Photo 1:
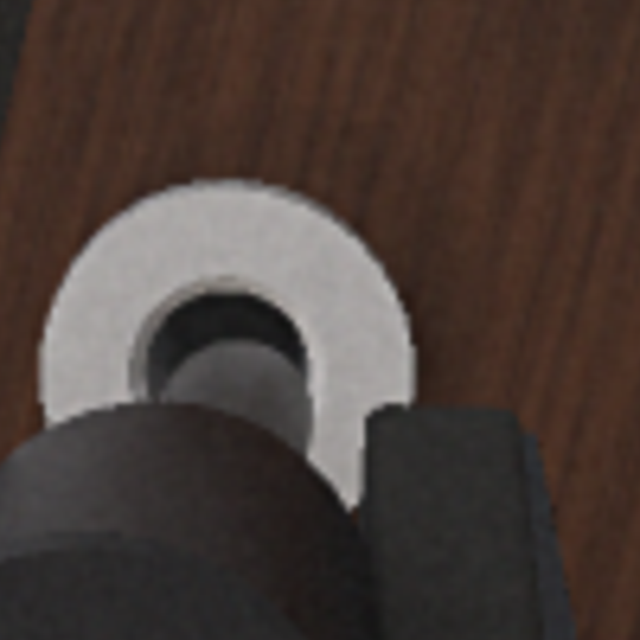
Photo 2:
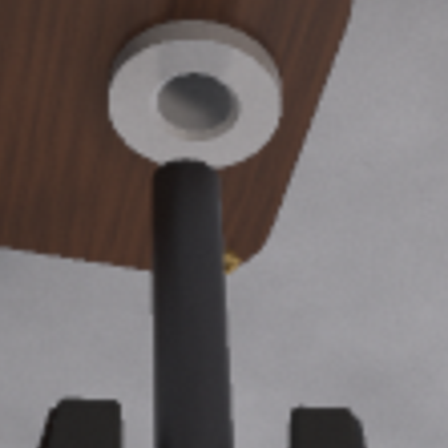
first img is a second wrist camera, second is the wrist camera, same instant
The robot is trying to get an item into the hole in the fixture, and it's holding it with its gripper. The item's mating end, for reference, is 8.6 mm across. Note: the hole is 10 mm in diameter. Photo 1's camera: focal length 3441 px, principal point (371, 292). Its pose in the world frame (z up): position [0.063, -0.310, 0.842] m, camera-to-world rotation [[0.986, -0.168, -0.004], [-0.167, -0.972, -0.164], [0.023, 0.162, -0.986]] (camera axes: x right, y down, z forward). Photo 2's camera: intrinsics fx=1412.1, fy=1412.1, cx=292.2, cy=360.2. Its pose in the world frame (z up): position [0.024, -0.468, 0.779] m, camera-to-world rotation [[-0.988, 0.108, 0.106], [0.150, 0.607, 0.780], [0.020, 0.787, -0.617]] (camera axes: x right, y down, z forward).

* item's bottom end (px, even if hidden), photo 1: (239, 414)
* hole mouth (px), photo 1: (227, 373)
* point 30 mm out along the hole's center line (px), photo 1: (216, 482)
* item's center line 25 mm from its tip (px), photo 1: (205, 498)
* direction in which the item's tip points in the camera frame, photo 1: [0.03, -0.13, 0.99]
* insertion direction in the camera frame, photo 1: [-0.02, -0.16, 0.99]
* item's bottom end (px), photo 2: (185, 177)
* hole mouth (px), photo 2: (194, 107)
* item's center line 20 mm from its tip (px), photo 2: (189, 303)
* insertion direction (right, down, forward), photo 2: [-0.02, -0.79, 0.62]
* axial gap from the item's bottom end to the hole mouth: 12.8 mm
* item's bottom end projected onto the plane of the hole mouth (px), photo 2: (187, 108)
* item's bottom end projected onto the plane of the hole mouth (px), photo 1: (242, 372)
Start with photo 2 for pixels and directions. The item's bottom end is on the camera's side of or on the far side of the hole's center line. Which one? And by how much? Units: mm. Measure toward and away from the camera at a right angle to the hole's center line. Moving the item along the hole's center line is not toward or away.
0.2 mm to the far side
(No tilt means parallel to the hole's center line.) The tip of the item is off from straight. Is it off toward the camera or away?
toward
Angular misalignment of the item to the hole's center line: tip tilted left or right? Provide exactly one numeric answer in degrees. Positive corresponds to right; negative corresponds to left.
-3
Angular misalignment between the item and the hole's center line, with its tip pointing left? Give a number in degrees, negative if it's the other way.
3
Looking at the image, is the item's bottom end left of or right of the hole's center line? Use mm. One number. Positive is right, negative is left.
-0.9
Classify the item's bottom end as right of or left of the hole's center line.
left
